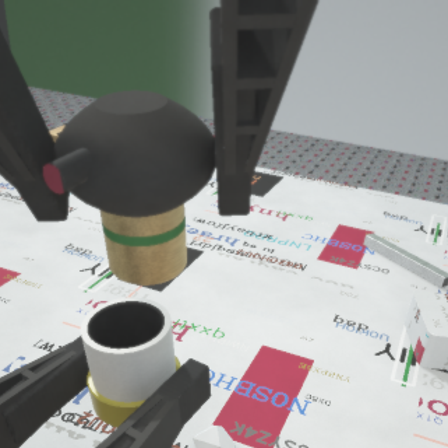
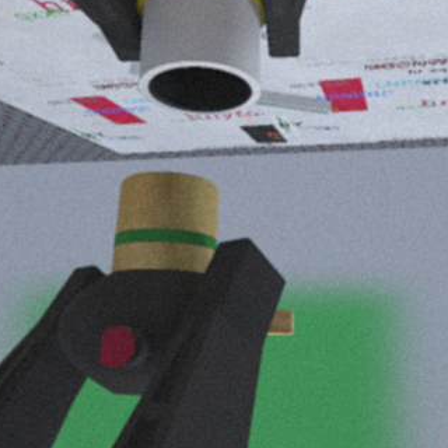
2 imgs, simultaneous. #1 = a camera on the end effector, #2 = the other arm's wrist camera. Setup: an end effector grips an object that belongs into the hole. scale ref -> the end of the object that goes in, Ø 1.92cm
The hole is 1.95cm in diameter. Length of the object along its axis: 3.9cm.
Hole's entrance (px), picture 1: (126, 323)
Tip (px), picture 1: (148, 263)
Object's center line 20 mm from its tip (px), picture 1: (140, 188)
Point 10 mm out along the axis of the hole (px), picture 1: (120, 292)
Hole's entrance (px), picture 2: (200, 91)
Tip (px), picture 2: (171, 185)
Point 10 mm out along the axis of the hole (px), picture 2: (199, 137)
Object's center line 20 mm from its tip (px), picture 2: (163, 286)
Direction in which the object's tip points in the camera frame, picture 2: [0.01, -0.95, 0.31]
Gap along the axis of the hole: 18 mm
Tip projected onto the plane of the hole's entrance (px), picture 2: (174, 102)
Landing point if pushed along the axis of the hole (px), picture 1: (155, 322)

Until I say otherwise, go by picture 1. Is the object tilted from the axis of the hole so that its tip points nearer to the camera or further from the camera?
Further

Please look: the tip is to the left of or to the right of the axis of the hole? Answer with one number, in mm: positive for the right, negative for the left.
8

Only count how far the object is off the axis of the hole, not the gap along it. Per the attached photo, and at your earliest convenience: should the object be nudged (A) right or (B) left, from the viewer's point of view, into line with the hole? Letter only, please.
B

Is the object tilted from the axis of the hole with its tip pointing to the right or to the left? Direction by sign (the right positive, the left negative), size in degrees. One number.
-1
